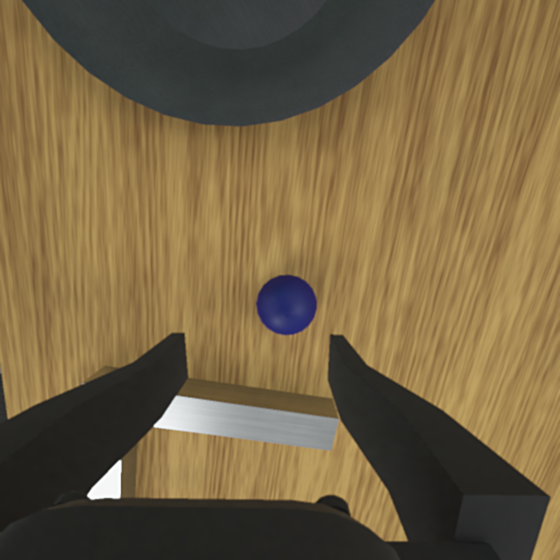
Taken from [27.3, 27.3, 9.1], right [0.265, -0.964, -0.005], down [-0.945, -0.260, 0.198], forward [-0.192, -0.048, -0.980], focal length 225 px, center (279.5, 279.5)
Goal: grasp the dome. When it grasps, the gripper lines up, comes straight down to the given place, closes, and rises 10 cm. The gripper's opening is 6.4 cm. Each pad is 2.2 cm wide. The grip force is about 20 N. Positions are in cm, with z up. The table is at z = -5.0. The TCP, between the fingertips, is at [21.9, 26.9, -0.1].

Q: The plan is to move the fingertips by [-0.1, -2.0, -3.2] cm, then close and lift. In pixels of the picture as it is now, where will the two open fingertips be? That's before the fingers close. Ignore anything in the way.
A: [240, 337] and [347, 338]

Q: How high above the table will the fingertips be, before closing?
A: 1.6 cm

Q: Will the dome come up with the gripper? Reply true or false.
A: false

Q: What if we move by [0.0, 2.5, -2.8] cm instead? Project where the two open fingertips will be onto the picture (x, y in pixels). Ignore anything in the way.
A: [163, 318] and [276, 320]

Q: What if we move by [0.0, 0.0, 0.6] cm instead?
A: [181, 362] and [331, 364]

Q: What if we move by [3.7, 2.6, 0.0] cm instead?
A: [141, 262] and [295, 263]

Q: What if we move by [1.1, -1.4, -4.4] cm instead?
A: [239, 309] and [340, 310]
